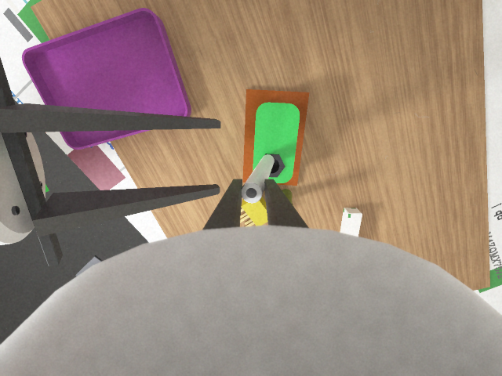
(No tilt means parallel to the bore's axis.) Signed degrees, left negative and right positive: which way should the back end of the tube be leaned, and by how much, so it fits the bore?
+7°
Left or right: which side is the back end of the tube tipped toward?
Left
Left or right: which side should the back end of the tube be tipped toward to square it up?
Right
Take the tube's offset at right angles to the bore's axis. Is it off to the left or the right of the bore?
left
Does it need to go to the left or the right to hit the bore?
right
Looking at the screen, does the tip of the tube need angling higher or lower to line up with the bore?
Higher
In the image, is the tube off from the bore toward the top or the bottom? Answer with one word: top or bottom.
top
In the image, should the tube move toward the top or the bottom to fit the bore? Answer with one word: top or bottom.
bottom
